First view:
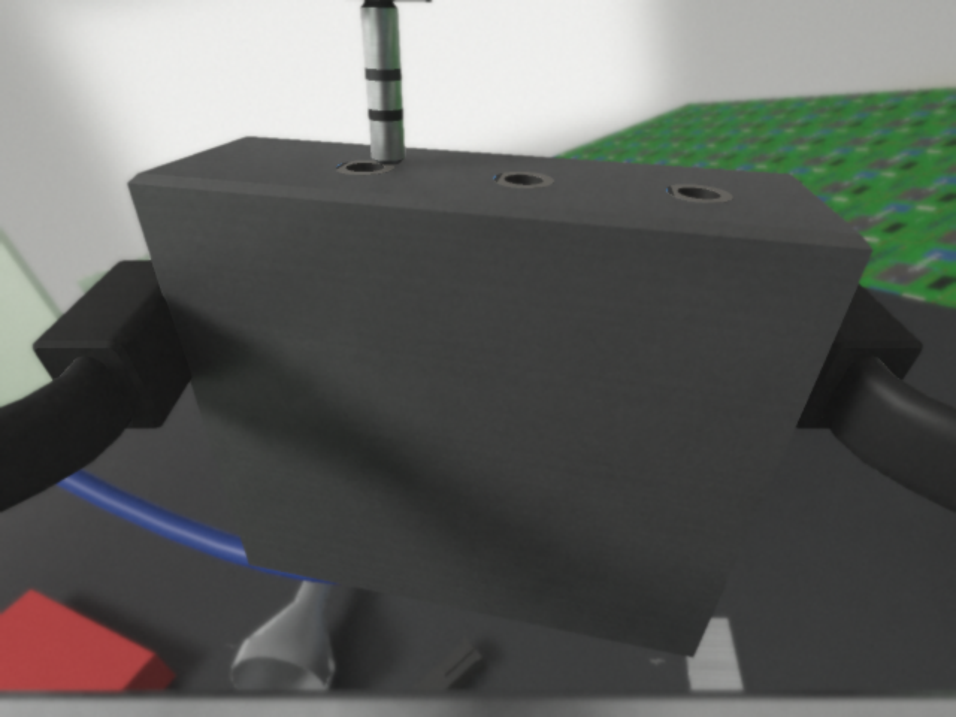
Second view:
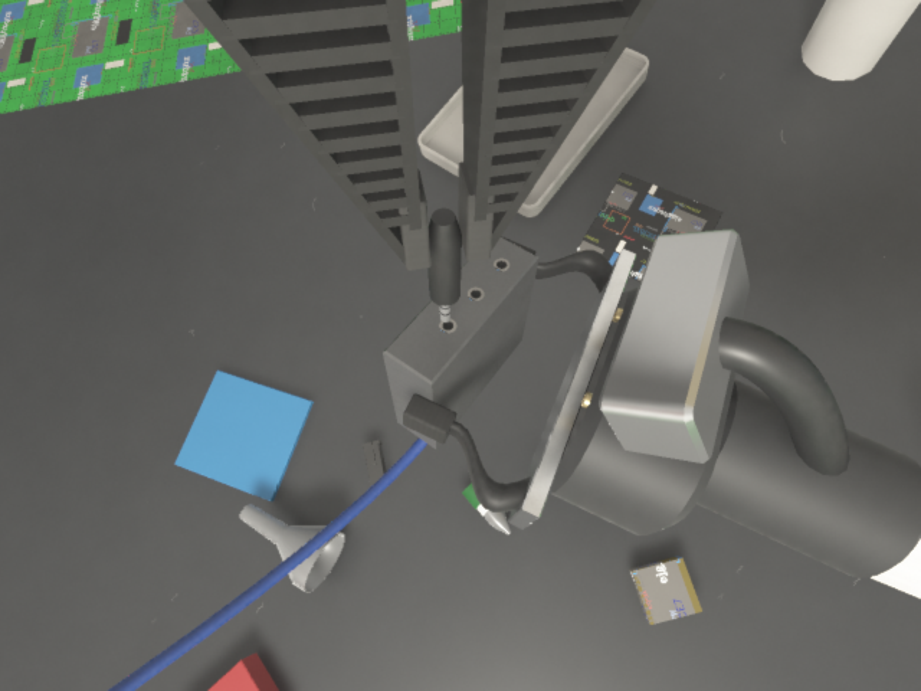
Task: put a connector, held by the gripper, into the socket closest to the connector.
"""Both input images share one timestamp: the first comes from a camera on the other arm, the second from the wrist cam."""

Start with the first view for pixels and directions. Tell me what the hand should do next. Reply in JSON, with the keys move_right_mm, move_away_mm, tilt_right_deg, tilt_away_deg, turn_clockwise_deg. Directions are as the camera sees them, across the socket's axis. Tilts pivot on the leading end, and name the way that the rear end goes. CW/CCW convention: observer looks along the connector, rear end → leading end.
{"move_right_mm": -2.4, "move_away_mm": -1.5, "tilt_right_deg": 0, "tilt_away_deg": 0, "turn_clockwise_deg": 0}
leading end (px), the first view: (388, 162)
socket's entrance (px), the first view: (365, 167)
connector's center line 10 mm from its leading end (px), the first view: (382, 51)
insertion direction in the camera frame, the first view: [-0.02, 0.85, 0.53]
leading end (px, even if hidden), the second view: (445, 318)
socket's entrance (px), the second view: (447, 325)
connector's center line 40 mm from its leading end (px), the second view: (443, 235)
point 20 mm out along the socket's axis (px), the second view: (447, 289)
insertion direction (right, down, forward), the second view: [-0.01, 0.52, 0.85]
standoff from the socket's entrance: 0.2 mm
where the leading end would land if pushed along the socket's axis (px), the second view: (445, 319)
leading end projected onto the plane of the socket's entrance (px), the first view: (388, 163)
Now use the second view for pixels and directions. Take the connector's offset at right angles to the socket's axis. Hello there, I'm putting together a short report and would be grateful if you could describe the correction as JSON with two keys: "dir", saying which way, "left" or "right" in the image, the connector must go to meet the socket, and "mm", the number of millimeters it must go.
{"dir": "right", "mm": 0.8}
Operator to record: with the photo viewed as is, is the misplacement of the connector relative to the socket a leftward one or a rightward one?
Leftward
